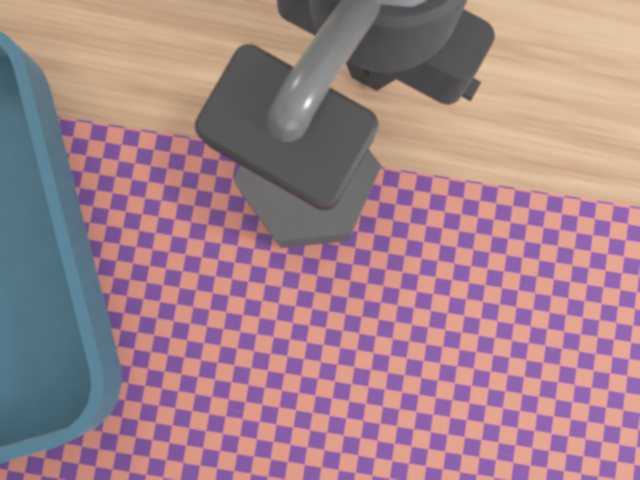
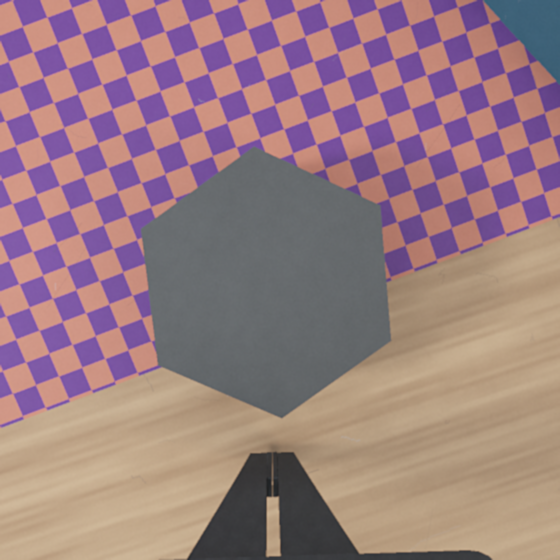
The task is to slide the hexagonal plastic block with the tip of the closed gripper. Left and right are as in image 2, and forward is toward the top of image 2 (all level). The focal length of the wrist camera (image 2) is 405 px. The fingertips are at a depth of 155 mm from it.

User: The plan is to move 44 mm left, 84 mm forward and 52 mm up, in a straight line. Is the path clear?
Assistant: No.

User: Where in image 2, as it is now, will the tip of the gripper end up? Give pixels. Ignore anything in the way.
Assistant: [87, 236]
